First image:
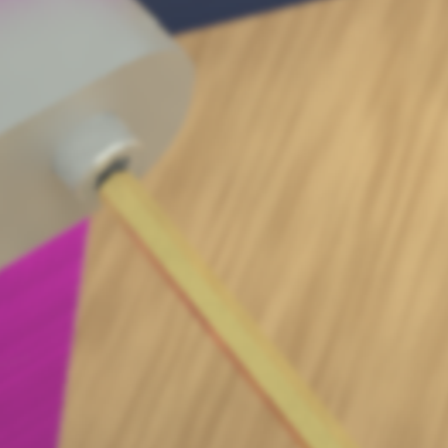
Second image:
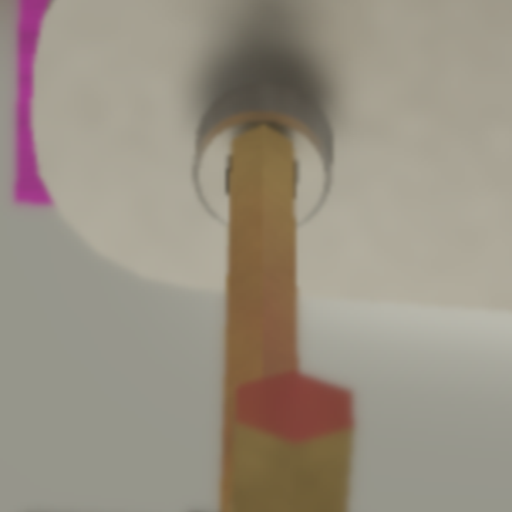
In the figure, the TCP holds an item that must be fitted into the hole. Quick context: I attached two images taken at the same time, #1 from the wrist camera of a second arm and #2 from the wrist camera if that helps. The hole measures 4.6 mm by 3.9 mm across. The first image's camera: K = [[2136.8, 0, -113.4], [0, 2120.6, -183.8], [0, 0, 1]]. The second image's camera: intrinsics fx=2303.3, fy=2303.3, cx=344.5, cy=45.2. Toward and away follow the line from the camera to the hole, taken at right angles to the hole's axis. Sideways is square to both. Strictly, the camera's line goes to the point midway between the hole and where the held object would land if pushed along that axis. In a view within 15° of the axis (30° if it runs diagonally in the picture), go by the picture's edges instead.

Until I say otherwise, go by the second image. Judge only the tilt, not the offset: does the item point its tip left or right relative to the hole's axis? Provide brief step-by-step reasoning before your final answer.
Tip at [261, 154]
30 mm back along its center line: [260, 463]
If it were straight, that would be at [228, 463]
The difference has a component of 31.3 px right
At about 23.33 px/mm, that's 31.3 / 23.33 = 1.3 mm
Its tail end leans asin(1.3 / 30) = 2° that way, so its tip points left
Final answer: left

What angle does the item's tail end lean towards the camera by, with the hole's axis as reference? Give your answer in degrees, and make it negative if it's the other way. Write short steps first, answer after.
If it were straight, the item would be seen about 26° from end-on
It's seen about 26° from end-on
Its tail end leans 26 - 26 = 0°
Final answer: 0

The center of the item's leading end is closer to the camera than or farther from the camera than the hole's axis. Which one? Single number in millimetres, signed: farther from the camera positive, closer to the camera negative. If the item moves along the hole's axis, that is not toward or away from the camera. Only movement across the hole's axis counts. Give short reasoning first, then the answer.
The second image: tip at [261, 154], hole at [261, 177]
The first image: tip at [112, 183], hole at [112, 173]
Let g be the gap along the axis, d the offset away from the second image's camera, and s the offset to the right in the second image
s ≈ -0.1 mm
In the second image it looks -1.2 mm out along the axis: 0.45 g + 0.89 d = -1.2
In the first image it looks 0.8 mm out along the axis: 0.91 g - 0.36 d - 0.19 s = 0.8
Solving: g = 0.3 mm, d = -1.5 mm
Final answer: -1.5
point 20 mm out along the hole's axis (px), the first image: [254, 331]
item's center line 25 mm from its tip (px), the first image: [283, 391]
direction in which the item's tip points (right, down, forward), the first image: [-0.52, -0.62, 0.59]
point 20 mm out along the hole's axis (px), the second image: [241, 368]
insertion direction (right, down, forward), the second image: [0.01, -0.40, 0.92]
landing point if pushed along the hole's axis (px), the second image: [261, 152]
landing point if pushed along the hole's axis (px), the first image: [111, 181]
